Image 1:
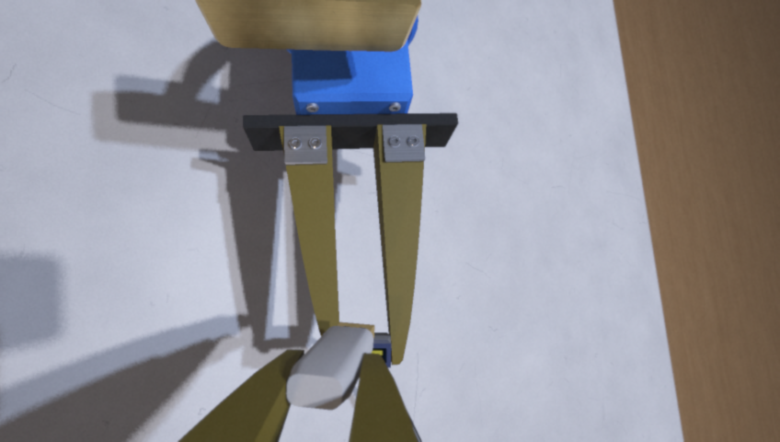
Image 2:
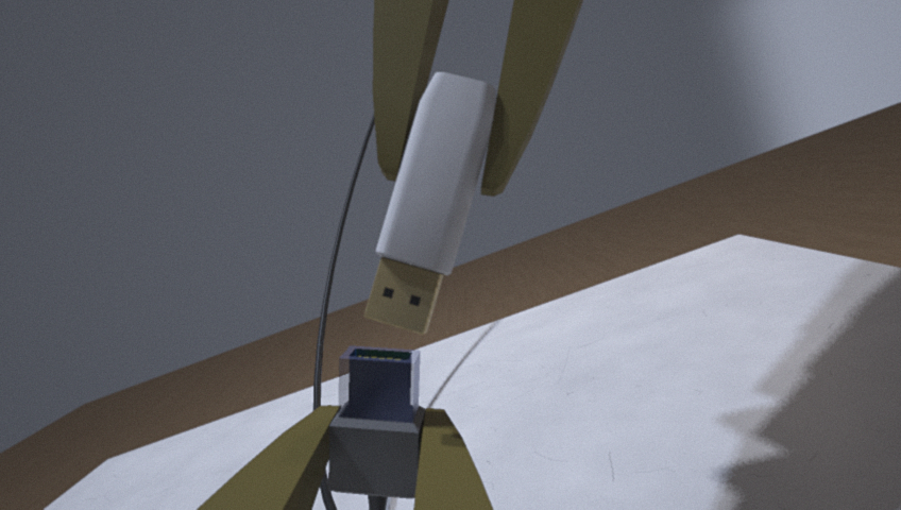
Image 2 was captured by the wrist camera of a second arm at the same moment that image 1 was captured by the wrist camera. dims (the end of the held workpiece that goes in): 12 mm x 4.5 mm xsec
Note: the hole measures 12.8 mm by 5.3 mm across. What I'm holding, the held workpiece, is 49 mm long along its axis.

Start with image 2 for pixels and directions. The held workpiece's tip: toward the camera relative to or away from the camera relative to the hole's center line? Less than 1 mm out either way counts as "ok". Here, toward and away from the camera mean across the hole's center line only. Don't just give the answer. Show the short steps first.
Tip at (395, 325), hole at (381, 354)
Gap along the axis ≈ 9.3 mm
Pushed straight in, it lands at (394, 371)
Its miss has a component of 17.8 px toward the camera
Scale that way ≈ 1.71 px/mm
Offset = 17.8 / 1.71 = 10.4 mm
So: Toward

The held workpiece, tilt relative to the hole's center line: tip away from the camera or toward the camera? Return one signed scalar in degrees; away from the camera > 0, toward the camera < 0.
-9

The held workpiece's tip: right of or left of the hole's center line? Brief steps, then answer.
Tip at (395, 325), hole at (381, 354)
Gap along the axis ≈ 9.3 mm
Pushed straight in, it lands at (394, 371)
Its miss has a component of 13.7 px right
Scale that way ≈ 4.93 px/mm
Offset = 13.7 / 4.93 = 2.8 mm
So: Right

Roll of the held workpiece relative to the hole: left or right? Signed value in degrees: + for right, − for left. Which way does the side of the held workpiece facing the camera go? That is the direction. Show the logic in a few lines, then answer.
Across its tip, its midline runs from (366, 316) to (425, 334)
Matched to the hole, that would run from (365, 316) to (425, 334)
So it's rolled about 2° left
So: -2
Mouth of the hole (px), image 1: (368, 355)
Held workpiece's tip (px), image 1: (357, 329)
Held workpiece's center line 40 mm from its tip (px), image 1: (325, 376)
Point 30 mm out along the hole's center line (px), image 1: (375, 370)
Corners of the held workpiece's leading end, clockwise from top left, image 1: (339, 321), (375, 324), (374, 337), (339, 334)
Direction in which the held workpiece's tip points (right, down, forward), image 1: [0.11, -0.02, 0.99]
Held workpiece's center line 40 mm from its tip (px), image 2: (452, 128)
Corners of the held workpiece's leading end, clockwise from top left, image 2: (363, 317), (369, 316), (426, 333), (423, 335)
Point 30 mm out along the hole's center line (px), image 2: (384, 214)
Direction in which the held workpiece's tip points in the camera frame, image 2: [-0.27, 0.96, -0.06]
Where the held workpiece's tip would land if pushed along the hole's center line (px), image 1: (356, 327)

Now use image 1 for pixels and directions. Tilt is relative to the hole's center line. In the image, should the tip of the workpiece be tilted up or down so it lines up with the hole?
down

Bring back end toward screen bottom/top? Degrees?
Toward screen top, 11°
